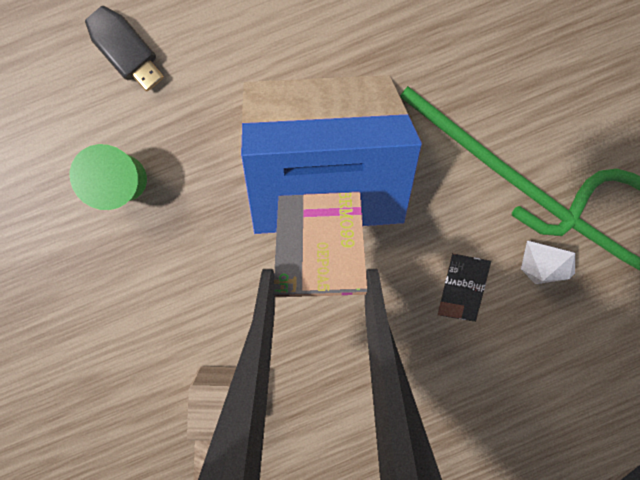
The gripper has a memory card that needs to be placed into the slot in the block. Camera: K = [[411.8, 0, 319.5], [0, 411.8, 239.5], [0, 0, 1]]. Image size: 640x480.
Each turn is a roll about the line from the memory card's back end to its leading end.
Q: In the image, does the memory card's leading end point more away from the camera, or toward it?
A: away

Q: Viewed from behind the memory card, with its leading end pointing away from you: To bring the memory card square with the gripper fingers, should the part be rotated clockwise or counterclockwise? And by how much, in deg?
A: 3 degrees clockwise

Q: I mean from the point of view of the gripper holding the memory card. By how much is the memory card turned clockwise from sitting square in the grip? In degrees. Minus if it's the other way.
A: -3
